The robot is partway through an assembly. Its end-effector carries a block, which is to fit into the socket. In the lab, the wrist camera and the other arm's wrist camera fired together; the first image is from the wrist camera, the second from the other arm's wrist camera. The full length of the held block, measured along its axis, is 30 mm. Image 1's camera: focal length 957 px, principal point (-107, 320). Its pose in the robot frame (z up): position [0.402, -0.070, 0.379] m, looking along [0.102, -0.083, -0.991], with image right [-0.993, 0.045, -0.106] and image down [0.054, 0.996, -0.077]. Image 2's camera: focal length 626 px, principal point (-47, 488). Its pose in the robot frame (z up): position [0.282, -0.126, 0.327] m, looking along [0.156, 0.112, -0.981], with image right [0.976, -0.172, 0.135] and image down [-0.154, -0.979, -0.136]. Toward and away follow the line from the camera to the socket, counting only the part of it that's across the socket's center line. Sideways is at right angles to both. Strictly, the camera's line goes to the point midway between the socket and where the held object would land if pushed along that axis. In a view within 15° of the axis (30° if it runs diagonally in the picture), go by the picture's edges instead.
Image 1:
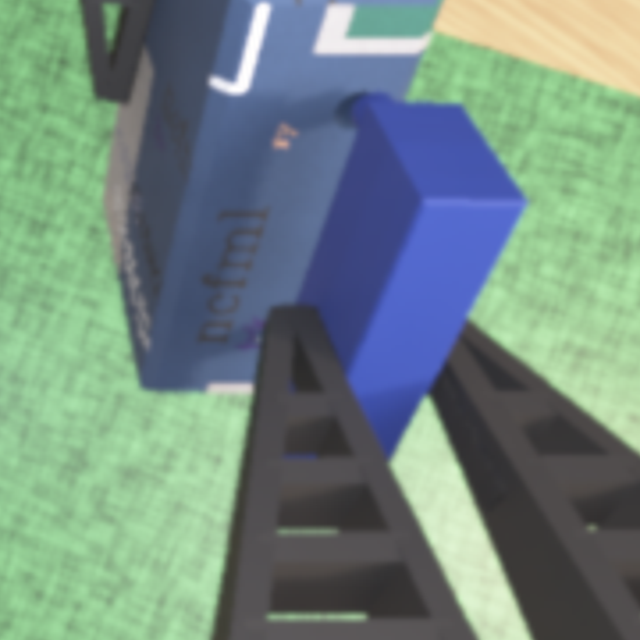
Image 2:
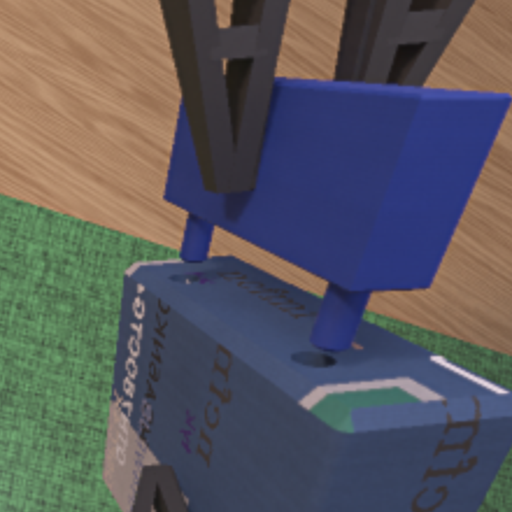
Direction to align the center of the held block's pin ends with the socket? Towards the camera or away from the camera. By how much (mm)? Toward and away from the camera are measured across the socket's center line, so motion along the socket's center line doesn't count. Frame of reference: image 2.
2.1 mm away
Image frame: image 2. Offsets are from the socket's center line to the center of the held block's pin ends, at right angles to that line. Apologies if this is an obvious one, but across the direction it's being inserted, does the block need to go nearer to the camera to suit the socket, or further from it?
further
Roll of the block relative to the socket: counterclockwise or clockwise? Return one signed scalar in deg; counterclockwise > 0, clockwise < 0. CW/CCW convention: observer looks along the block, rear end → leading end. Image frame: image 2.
0.0
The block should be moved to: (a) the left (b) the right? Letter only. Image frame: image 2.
a
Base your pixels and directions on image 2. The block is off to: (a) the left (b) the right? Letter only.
b
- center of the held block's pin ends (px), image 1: (323, 238)
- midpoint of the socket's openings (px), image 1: (311, 235)
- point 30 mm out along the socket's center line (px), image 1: (375, 384)
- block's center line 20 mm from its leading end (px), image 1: (361, 332)
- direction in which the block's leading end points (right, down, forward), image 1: [0.08, -0.68, 0.73]
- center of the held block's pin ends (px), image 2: (249, 296)
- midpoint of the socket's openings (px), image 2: (238, 312)
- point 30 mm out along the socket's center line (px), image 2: (280, 113)
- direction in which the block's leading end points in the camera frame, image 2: [0.00, 0.82, 0.58]
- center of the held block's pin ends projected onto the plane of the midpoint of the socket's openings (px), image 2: (244, 316)
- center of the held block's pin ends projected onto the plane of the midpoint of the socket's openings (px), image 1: (316, 223)
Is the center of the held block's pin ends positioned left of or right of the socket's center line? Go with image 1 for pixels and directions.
right
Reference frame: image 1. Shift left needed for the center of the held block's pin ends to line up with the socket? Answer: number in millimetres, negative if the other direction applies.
1.4
